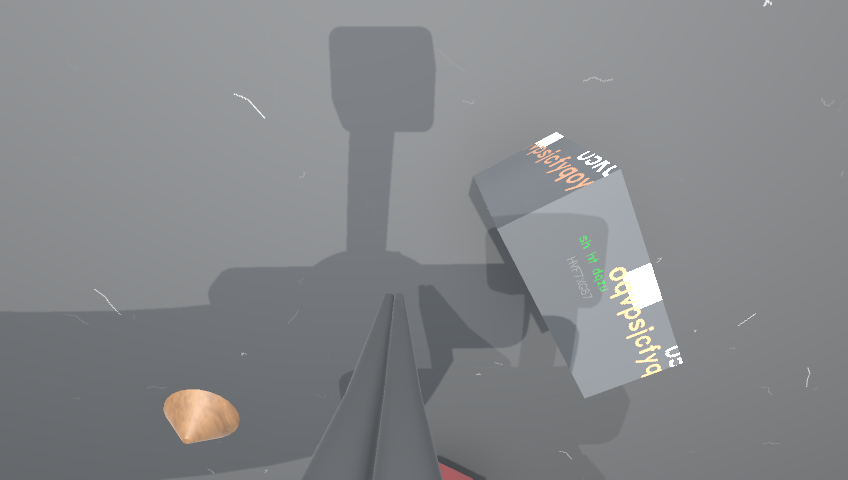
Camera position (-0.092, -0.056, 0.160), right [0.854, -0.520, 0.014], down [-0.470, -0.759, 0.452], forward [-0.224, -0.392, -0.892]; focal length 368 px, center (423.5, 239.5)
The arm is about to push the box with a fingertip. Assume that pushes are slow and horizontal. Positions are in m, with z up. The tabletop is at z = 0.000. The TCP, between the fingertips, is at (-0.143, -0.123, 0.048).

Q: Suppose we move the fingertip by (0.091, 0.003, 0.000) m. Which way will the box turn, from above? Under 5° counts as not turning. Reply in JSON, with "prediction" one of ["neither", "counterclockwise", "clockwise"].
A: {"prediction": "clockwise"}

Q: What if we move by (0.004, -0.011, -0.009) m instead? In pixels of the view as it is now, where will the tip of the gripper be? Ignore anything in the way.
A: (419, 306)

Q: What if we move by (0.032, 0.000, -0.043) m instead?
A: (457, 218)

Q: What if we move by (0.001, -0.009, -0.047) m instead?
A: (411, 260)
